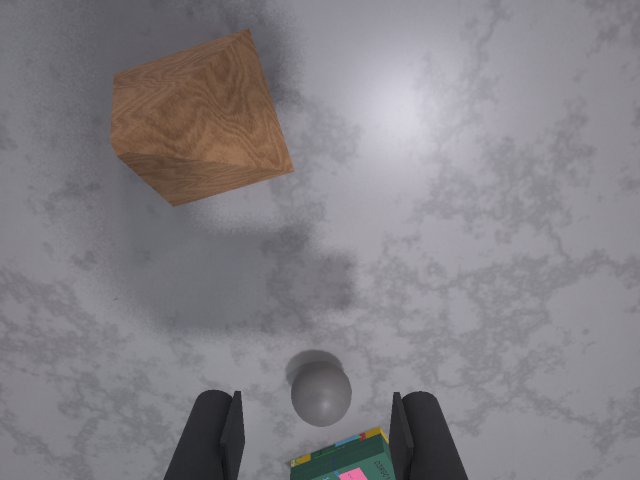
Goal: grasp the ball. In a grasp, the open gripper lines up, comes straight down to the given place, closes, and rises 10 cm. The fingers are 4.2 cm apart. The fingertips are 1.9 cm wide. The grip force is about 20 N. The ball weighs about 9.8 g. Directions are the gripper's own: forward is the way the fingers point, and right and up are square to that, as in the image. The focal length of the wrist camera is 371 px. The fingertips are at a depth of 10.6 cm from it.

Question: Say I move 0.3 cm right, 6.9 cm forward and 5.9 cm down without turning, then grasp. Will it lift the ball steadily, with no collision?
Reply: Yes.

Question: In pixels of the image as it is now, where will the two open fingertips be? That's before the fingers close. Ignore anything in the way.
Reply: (281, 397) and (363, 397)

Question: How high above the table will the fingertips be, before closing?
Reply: 1.8 cm

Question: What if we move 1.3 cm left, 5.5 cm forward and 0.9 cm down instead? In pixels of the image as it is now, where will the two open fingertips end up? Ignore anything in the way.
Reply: (238, 328) and (335, 329)

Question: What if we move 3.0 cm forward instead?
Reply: (259, 350) and (375, 351)

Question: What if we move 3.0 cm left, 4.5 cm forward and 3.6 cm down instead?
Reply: (198, 396) and (295, 397)

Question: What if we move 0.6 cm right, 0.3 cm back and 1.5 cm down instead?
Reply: (265, 463) and (409, 464)

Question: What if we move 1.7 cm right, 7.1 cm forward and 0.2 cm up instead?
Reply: (309, 288) and (400, 289)

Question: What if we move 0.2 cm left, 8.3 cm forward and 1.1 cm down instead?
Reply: (272, 301) and (356, 301)
